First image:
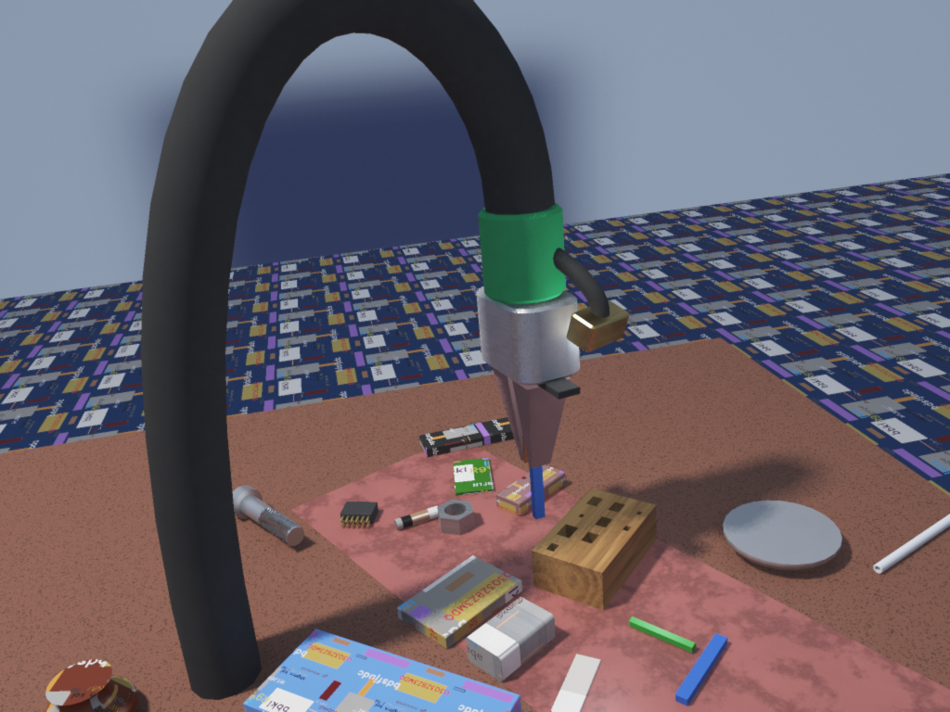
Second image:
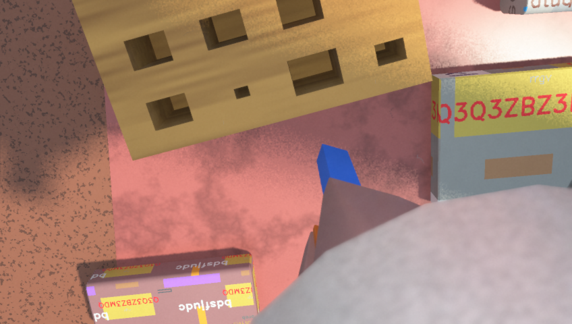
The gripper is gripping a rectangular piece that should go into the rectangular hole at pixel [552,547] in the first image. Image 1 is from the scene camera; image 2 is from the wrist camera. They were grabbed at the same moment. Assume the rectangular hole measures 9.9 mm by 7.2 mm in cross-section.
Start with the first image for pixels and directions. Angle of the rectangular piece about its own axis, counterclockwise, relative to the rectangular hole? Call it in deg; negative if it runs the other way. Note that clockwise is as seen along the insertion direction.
-31

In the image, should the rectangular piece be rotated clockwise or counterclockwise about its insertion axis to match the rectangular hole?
counterclockwise

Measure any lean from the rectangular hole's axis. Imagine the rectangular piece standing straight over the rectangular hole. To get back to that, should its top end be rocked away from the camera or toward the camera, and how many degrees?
Toward the camera, 2 degrees.

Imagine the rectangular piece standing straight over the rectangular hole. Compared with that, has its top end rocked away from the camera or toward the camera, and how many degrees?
Away from the camera, 2 degrees.

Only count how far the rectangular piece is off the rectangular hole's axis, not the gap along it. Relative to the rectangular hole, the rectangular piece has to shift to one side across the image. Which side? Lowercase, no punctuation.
right

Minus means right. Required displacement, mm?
-9.9 mm

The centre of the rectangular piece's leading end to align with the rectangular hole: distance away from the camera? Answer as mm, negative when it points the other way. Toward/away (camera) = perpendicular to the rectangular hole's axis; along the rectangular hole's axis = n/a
-38.1

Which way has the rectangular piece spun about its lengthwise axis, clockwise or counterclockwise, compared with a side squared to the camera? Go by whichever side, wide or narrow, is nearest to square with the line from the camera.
counterclockwise

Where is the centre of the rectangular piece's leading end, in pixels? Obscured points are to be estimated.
(538, 516)

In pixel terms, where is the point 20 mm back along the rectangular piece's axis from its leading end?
(537, 496)

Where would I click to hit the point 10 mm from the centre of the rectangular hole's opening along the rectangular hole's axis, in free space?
(552, 536)

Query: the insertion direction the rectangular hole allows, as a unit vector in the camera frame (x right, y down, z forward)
[0.08, 0.92, 0.37]

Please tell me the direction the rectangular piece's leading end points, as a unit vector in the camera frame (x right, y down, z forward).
[0.08, 0.93, 0.35]

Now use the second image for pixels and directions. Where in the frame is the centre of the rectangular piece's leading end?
(331, 155)

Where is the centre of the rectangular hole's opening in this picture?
(390, 52)

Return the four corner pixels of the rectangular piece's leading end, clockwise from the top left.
(322, 144), (345, 151), (340, 165), (318, 159)

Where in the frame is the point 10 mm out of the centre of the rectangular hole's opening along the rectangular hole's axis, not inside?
(397, 55)

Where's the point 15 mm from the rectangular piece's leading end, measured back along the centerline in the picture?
(336, 169)

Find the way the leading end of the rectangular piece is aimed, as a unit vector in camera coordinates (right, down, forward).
[0.00, -0.33, 0.95]

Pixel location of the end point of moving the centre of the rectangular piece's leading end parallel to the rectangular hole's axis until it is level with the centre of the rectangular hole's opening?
(330, 151)

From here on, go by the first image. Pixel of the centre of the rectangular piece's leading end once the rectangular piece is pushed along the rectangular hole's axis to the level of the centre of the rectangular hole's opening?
(539, 521)

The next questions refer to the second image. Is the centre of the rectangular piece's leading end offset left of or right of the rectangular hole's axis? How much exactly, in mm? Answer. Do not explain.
19.2 mm left
